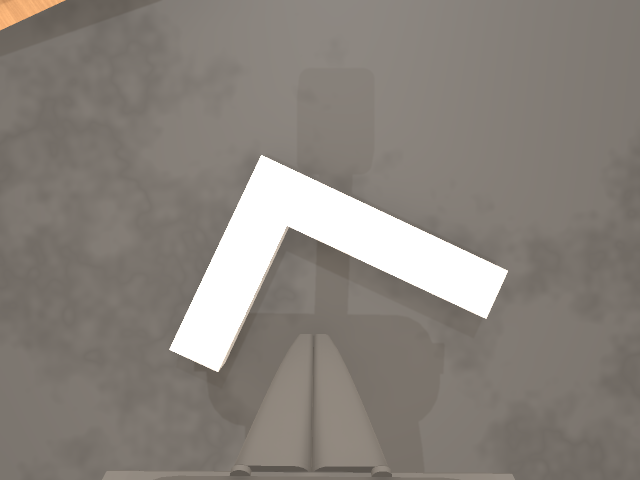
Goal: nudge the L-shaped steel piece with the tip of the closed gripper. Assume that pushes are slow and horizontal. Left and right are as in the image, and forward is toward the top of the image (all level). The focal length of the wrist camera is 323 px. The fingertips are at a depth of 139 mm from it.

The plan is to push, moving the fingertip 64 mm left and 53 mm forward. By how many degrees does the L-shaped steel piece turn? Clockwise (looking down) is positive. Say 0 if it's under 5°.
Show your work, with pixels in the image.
The push goes from [313, 339] to [163, 215].
In the image, it goes mostly left.
The center of mass is at [320, 255].
The push's line passes below the center of mass.
Pushing left, below the center of mass, turns it clockwise.
Answer: 39
